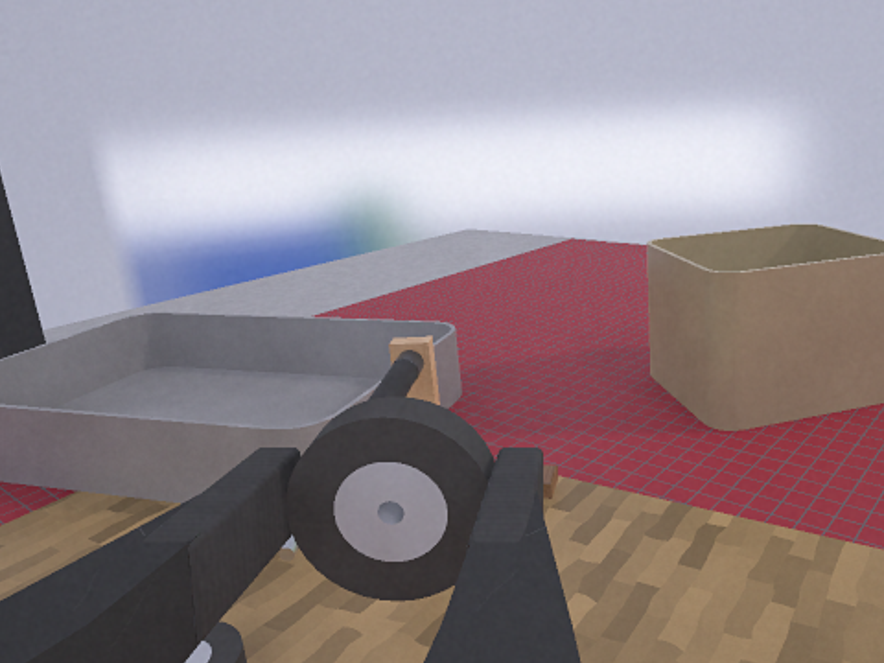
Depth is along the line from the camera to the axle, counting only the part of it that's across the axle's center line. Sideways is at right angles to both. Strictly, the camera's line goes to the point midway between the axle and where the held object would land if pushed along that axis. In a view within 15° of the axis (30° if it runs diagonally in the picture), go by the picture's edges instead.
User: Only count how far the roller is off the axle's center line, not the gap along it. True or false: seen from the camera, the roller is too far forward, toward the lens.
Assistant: True

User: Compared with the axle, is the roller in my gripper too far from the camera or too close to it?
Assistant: It's too close to the camera.

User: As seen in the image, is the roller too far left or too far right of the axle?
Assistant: Too far right
